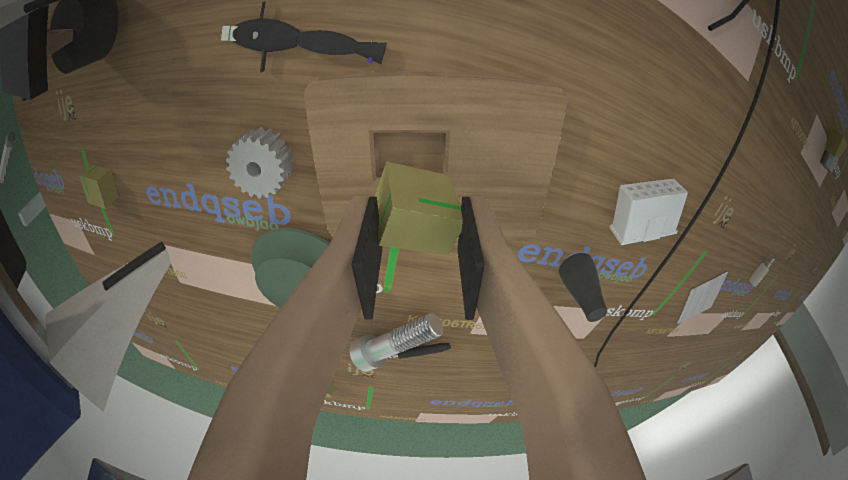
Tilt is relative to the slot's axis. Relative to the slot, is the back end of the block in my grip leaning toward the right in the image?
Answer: Yes
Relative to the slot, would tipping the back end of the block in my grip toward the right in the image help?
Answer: No
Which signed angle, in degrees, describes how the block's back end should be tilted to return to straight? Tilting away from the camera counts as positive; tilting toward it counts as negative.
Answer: -5°
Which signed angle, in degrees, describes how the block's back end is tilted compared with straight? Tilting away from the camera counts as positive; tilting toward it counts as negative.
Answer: +5°
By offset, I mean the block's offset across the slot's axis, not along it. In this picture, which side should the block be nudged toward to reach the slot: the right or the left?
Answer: It should be nudged toward the left.
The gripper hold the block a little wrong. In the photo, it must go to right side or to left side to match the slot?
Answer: Left side
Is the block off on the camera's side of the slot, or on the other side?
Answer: the other side
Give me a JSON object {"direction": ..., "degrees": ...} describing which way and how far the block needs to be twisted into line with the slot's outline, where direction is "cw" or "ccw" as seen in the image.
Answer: {"direction": "ccw", "degrees": 19}
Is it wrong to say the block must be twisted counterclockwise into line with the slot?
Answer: No
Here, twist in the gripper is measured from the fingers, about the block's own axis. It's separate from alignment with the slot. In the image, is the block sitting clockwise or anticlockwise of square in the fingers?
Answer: clockwise
